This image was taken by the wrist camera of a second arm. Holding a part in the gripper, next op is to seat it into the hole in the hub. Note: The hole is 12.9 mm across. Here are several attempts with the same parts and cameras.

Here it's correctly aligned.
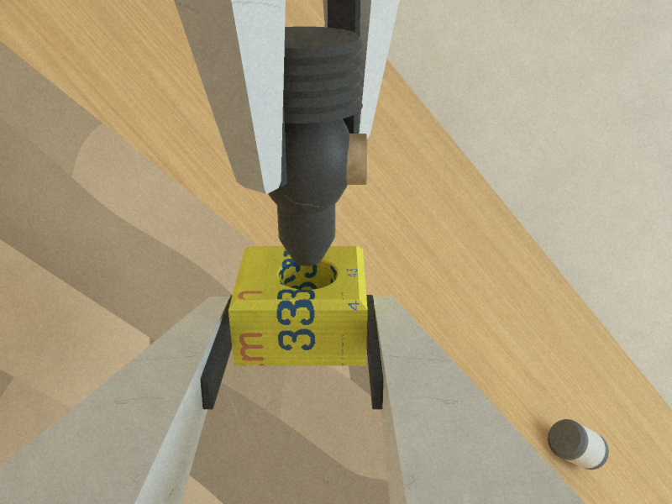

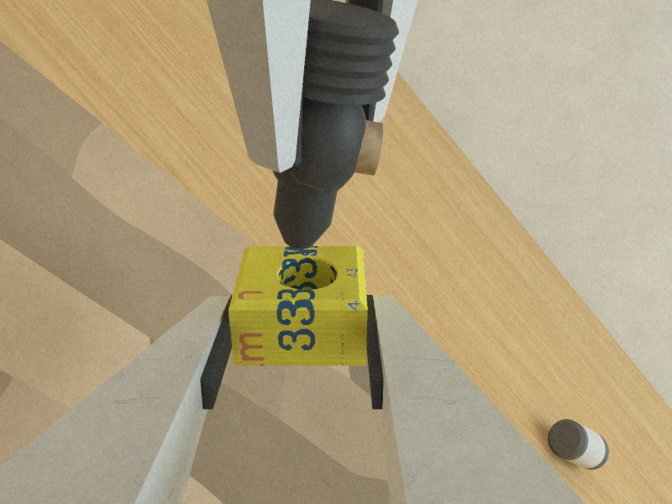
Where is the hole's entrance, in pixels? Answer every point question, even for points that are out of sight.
[307, 273]

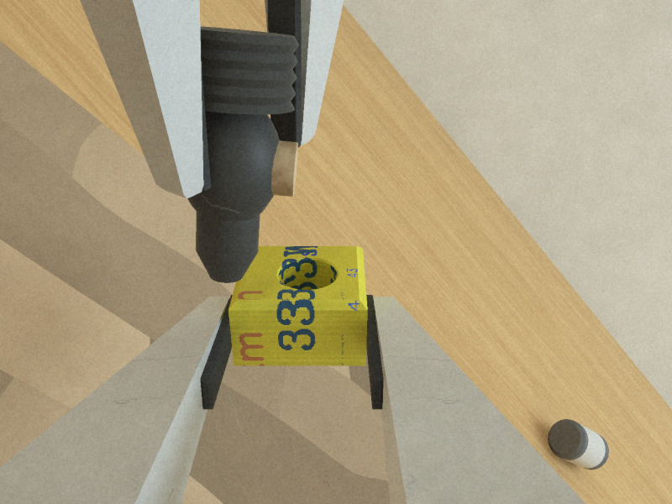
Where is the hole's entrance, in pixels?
[307, 273]

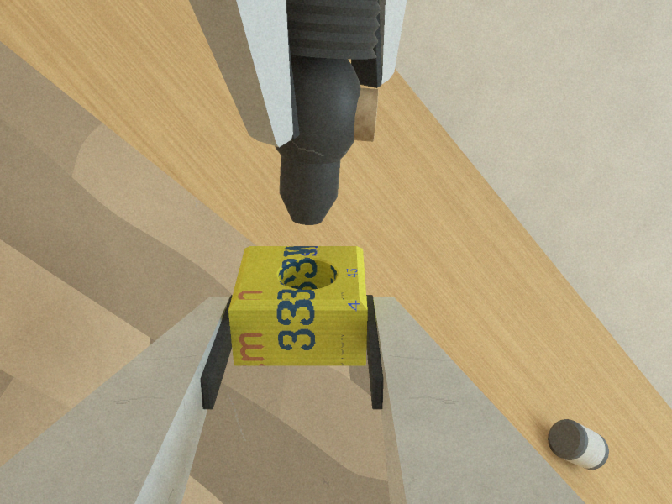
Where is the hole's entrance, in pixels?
[307, 273]

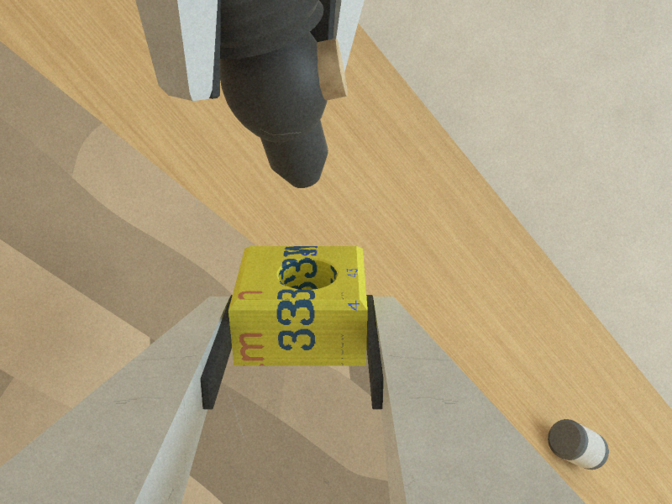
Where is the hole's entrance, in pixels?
[307, 273]

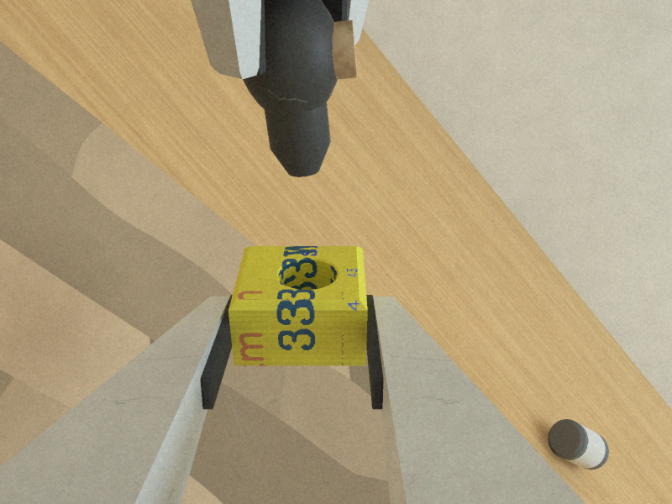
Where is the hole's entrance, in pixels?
[307, 273]

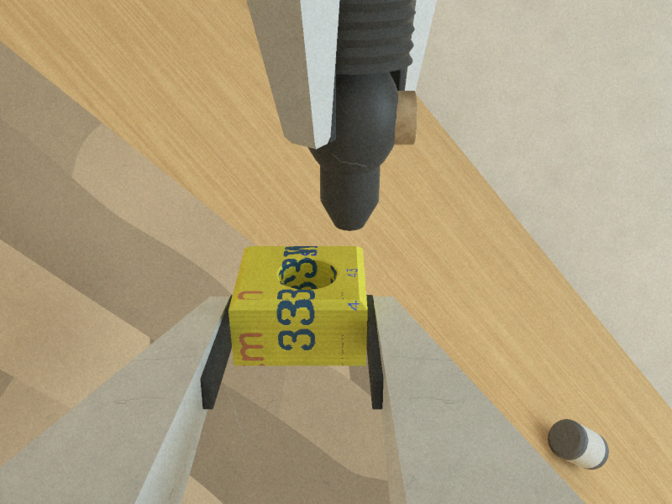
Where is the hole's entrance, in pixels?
[307, 273]

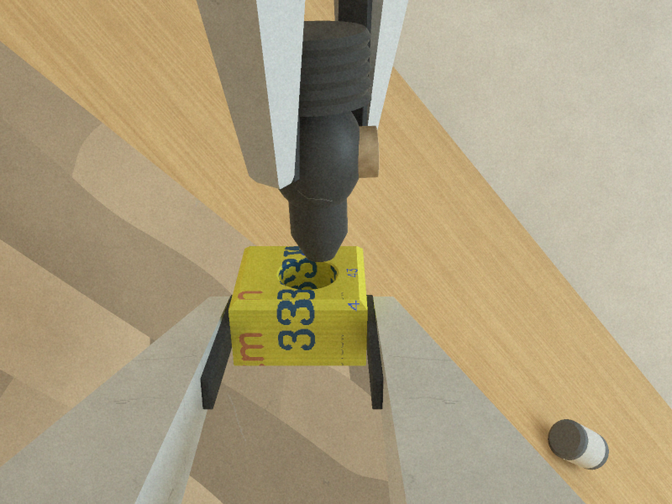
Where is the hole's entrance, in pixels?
[307, 273]
